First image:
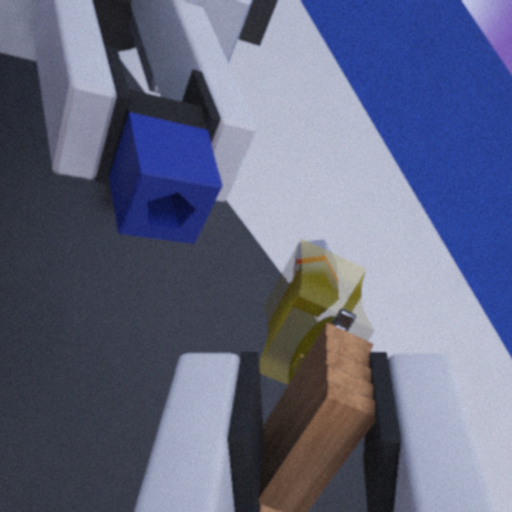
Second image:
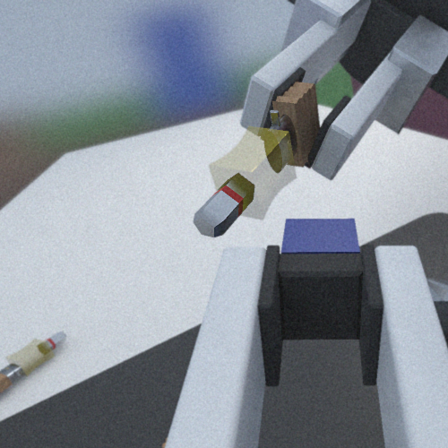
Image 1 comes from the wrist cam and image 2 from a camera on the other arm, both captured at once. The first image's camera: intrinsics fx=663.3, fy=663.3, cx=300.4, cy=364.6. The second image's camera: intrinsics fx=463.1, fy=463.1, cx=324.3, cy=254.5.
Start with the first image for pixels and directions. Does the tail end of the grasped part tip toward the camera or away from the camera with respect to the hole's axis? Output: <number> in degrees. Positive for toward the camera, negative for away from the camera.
27

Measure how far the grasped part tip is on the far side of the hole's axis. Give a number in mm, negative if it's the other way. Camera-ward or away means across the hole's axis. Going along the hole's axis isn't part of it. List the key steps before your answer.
The first image: tip at [313, 252], hole at [170, 211]
The second image: tip at [204, 228], hole at [320, 248]
Let g be the gap along the axis, d the offset away from the first image's camera, and s the offset to the right in the first image
s ≈ 24.8 mm
In the first image it looks 12.9 mm out along the axis: 0.72 g + 0.69 d - 0.09 s = 12.9
In the second image it looks 5.3 mm out along the axis: 0.48 g - 0.73 d + 0.49 s = 5.3
Solving: g = 7.4 mm, d = 14.2 mm
Final answer: 14.2

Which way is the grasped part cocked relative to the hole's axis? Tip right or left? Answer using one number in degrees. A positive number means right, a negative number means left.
11
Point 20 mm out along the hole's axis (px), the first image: [188, 294]
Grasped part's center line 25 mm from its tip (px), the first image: [313, 316]
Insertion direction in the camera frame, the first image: [-0.25, -0.84, 0.48]
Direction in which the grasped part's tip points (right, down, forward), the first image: [0.02, -0.57, 0.82]
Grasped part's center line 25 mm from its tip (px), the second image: [254, 172]
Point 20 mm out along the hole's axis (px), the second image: [320, 213]
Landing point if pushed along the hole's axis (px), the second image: [197, 242]
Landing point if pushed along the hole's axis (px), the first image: [304, 225]

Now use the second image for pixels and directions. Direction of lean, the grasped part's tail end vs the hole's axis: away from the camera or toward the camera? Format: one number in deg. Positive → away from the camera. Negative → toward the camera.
-23

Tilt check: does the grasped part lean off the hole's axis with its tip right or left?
Left
